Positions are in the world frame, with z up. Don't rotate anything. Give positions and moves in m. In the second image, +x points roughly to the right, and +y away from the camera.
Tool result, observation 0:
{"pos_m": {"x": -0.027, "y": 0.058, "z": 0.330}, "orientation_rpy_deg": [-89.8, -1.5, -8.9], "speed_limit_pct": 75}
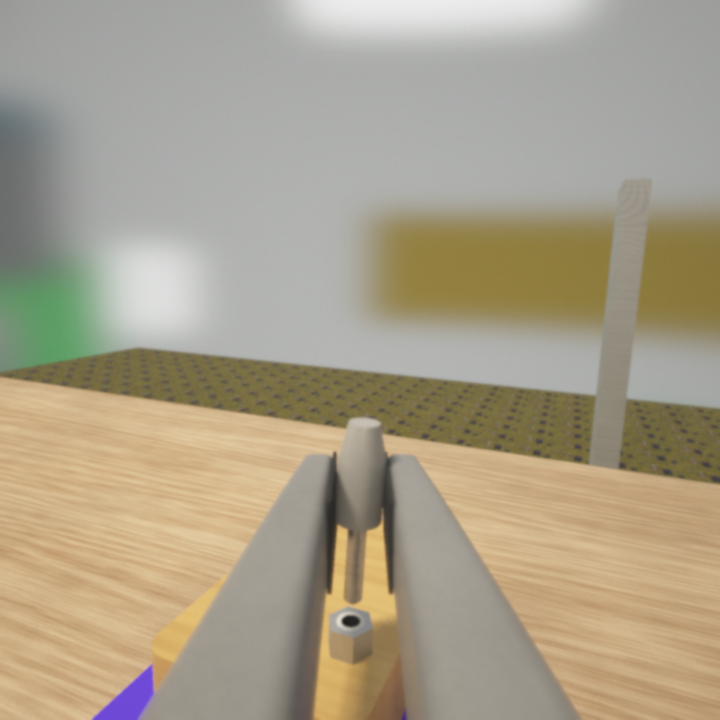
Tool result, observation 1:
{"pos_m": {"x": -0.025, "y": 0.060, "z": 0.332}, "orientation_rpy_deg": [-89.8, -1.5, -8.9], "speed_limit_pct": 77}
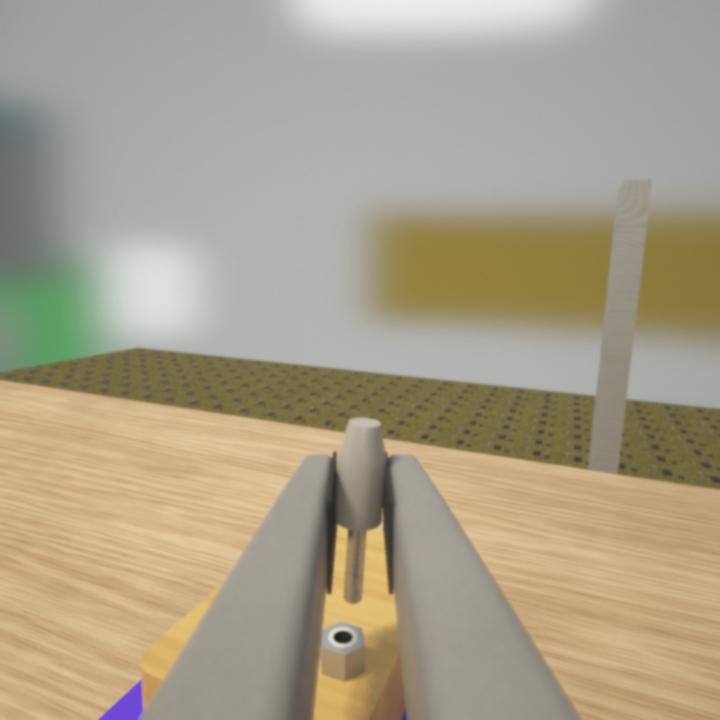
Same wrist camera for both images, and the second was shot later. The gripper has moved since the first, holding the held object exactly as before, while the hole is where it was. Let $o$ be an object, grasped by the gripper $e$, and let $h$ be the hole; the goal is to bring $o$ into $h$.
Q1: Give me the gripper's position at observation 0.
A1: {"x": -0.027, "y": 0.058, "z": 0.330}

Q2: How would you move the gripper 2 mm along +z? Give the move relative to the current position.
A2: {"x": 0.000, "y": 0.000, "z": 0.002}
